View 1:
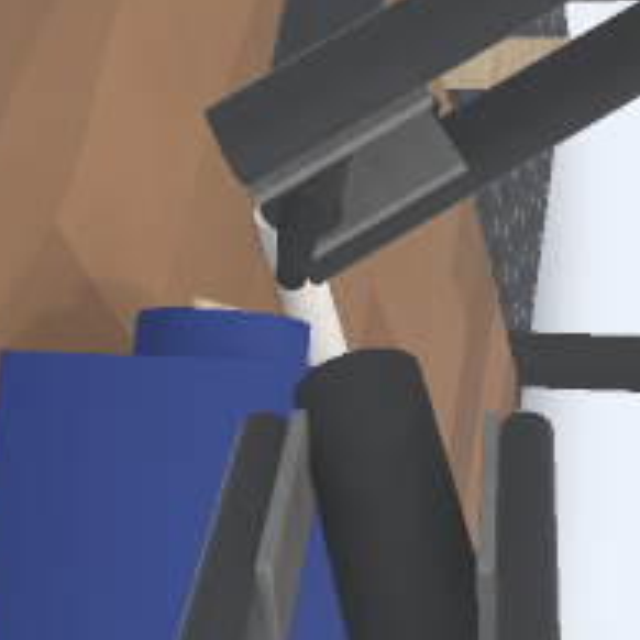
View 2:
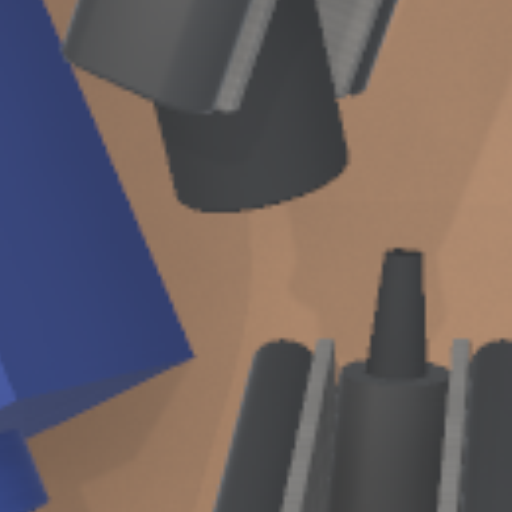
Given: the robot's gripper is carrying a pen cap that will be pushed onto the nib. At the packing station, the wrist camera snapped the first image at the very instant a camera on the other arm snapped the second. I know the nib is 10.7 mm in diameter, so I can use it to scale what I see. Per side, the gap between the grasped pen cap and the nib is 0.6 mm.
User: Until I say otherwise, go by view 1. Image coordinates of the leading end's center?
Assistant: (356, 381)
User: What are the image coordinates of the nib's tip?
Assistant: (290, 280)
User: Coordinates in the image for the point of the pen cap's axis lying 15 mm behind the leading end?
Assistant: (388, 505)
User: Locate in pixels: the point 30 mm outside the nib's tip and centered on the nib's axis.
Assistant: (251, 529)
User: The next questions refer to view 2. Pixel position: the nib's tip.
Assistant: (403, 252)
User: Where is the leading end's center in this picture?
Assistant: (264, 178)
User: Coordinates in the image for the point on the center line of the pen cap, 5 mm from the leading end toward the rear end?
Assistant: (251, 122)
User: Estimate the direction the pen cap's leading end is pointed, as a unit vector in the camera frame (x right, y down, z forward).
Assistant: [0.16, 0.95, 0.27]
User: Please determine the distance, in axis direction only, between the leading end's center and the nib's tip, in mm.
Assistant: 6.0
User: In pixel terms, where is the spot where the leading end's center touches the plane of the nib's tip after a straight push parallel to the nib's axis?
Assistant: (260, 250)
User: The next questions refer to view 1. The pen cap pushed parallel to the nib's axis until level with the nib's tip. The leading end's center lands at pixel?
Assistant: (361, 337)
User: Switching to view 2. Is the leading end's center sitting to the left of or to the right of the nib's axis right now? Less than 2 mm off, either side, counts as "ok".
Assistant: Left
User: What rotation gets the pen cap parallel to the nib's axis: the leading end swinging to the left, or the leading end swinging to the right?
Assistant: Left
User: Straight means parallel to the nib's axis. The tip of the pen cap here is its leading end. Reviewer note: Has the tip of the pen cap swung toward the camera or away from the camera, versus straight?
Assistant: The tip has swung 12° away from the camera.
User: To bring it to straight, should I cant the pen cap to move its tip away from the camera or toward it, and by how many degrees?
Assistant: Tip toward the camera, 12°
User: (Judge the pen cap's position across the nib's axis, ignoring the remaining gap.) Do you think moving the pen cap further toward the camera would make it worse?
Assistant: Yes
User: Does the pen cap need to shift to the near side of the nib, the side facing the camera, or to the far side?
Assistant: far
